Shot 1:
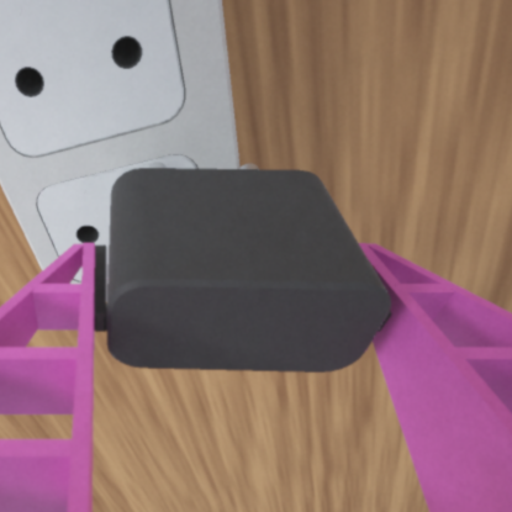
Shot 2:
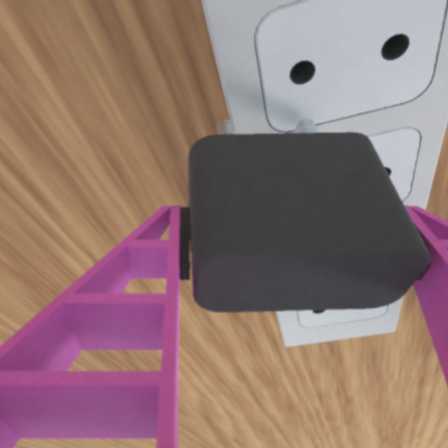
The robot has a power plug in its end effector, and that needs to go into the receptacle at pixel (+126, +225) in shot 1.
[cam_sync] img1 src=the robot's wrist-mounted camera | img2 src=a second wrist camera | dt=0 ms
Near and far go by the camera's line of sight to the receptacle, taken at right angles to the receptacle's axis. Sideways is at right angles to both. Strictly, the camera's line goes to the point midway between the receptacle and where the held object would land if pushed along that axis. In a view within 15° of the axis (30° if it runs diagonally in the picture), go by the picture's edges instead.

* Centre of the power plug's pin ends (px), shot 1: (202, 171)
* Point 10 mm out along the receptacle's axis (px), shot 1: (126, 252)
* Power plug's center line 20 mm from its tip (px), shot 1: (215, 226)
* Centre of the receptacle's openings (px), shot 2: (347, 60)
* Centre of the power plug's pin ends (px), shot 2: (265, 125)
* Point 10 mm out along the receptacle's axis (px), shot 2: (361, 85)
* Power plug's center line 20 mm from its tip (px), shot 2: (279, 182)
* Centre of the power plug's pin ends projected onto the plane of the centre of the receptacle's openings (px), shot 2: (264, 122)
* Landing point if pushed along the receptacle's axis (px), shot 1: (201, 167)
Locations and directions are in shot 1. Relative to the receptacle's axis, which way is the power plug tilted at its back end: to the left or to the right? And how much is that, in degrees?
0 degrees
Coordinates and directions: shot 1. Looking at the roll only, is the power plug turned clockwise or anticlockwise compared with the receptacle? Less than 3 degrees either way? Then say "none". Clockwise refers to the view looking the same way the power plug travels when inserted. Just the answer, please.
Clockwise
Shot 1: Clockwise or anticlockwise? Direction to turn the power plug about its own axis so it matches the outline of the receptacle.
Anticlockwise
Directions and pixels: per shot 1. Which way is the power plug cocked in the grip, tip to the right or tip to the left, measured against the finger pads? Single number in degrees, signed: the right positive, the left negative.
2
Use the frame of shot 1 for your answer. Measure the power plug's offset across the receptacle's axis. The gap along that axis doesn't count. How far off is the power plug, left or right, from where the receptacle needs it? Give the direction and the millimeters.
18 mm right
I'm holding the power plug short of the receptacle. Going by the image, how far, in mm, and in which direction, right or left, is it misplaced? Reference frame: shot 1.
18 mm, right
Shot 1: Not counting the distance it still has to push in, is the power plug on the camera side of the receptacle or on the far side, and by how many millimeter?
On the camera side, 12 mm.
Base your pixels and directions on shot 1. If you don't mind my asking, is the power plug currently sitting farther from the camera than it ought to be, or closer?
closer
